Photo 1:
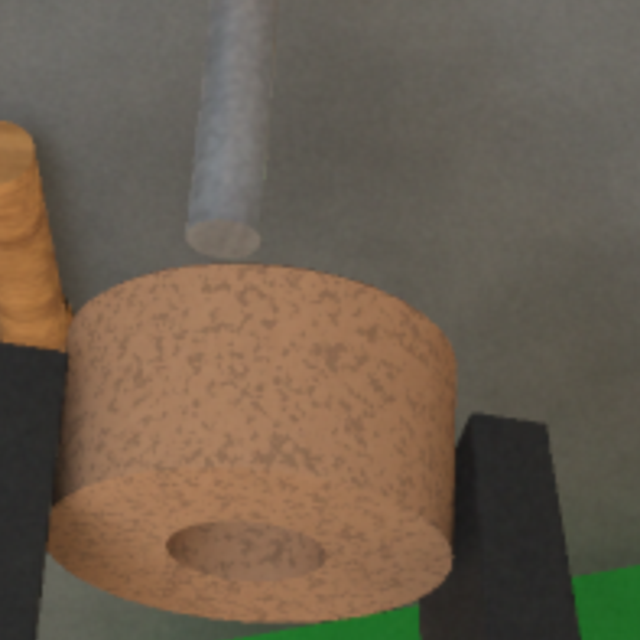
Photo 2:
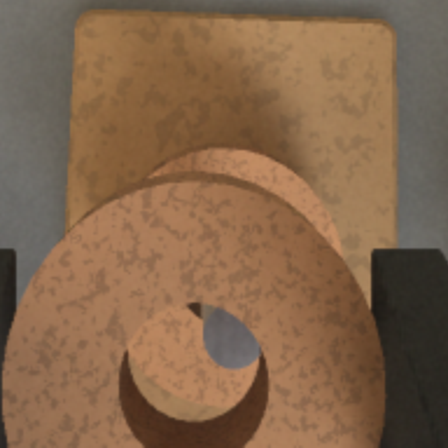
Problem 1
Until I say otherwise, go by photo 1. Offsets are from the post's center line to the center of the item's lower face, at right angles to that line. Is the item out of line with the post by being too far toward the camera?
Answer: No
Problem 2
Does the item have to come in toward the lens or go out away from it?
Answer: in
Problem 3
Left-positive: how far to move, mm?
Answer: 3.8 mm
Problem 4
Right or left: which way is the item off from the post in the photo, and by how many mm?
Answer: Right, 3.8 mm
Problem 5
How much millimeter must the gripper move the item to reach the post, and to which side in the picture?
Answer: 3.8 mm to the left
